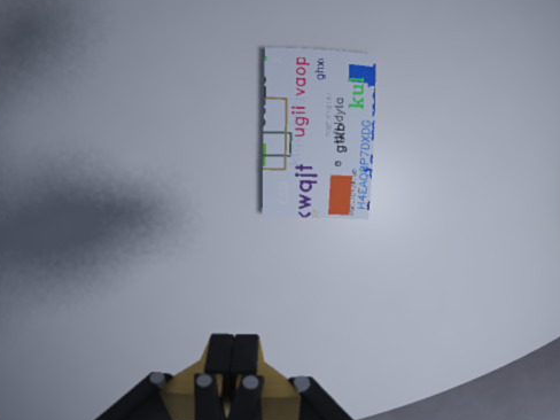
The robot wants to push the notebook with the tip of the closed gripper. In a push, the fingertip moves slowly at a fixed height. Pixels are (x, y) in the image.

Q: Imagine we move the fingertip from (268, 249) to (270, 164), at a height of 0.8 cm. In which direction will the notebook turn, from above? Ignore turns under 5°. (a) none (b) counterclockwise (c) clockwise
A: c
